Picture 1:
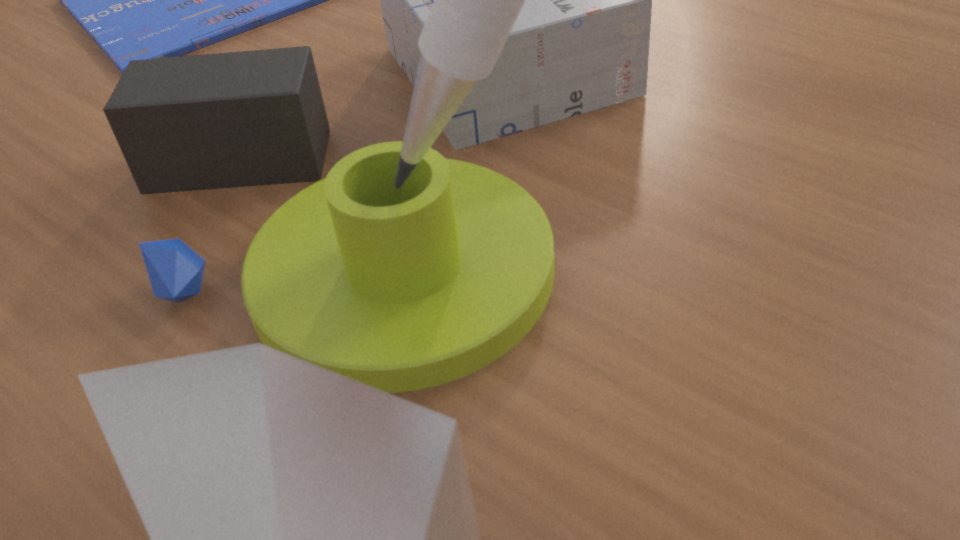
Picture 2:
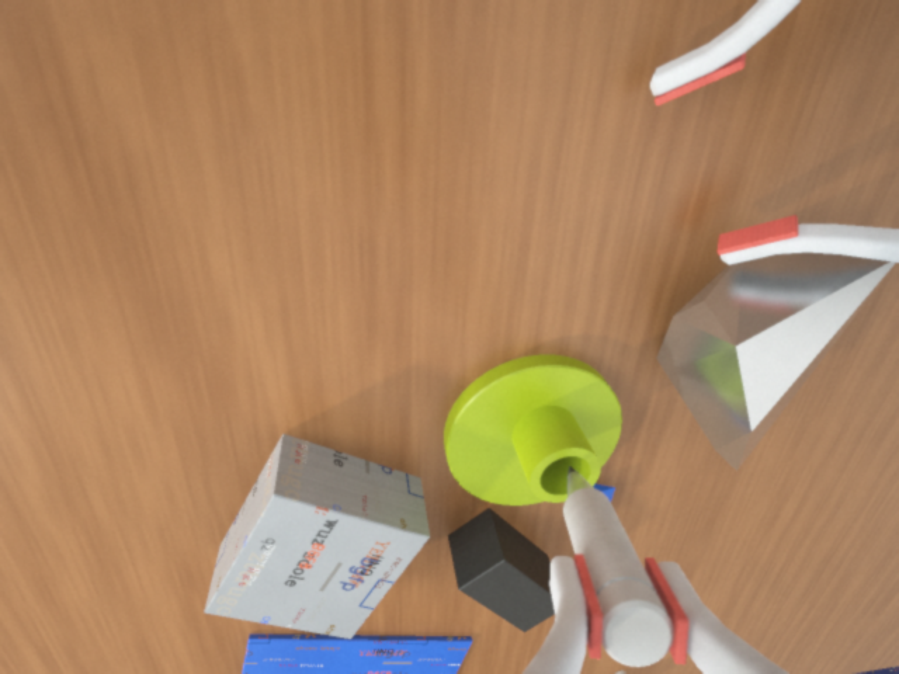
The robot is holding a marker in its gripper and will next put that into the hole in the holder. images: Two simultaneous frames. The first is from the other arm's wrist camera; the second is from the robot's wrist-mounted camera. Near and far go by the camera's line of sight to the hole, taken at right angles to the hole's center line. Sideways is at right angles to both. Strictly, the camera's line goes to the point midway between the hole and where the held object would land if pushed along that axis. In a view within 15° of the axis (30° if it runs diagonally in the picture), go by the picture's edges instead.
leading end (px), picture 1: (397, 186)
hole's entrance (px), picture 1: (387, 178)
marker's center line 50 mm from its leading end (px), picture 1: (474, 11)
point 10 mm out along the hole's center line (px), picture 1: (380, 144)
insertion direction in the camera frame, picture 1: [0.08, 0.73, 0.68]
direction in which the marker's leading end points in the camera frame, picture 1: [-0.37, 0.63, 0.68]
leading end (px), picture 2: (570, 468)
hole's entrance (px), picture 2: (565, 476)
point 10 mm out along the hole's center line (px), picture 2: (574, 494)
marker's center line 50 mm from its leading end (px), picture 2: (593, 526)
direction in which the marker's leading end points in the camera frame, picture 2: [0.08, -0.12, 0.99]
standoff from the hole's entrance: 0.5 mm
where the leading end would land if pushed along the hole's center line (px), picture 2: (570, 467)
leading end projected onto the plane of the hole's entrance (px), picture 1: (397, 187)
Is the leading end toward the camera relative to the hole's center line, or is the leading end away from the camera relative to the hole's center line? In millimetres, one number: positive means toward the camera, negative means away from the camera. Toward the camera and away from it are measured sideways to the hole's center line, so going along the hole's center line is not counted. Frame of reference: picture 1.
4.6
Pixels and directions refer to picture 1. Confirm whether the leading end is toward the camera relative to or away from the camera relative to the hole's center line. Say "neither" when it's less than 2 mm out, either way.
toward
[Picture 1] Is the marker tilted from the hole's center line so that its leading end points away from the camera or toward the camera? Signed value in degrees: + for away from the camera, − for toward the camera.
9
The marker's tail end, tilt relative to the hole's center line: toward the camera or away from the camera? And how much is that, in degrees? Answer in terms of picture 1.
toward, 9°
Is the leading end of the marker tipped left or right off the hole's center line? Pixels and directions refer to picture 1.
left
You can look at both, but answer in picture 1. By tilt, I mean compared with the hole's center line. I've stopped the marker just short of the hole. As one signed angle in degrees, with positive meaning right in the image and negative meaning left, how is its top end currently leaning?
25°
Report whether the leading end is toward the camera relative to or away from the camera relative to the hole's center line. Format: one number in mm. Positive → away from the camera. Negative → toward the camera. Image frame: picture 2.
-3.7
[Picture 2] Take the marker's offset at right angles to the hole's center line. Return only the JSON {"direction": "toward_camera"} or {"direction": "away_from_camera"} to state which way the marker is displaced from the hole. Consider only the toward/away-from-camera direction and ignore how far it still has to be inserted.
{"direction": "toward_camera"}
